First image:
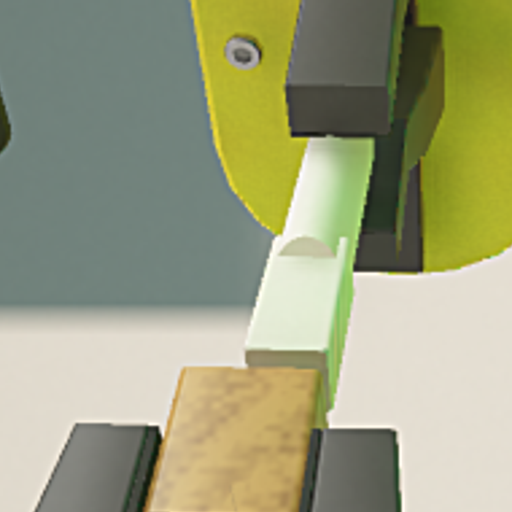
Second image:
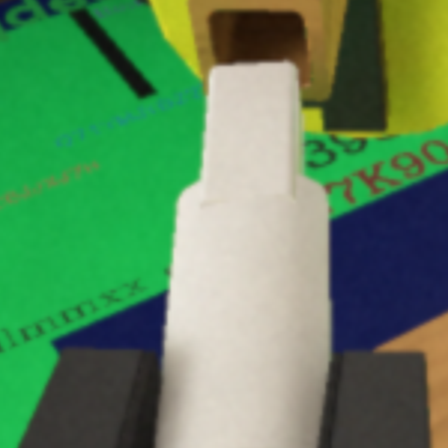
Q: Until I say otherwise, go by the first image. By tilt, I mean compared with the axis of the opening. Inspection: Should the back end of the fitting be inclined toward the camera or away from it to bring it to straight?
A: The back end should be inclined 6° toward the camera.
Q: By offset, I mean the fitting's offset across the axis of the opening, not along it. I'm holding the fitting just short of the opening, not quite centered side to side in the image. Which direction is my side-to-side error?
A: Rightward.
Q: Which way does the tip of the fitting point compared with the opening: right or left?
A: Left
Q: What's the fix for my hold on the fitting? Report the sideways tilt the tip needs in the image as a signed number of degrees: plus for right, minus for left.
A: 2°
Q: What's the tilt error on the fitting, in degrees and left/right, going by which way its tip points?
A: 2° left
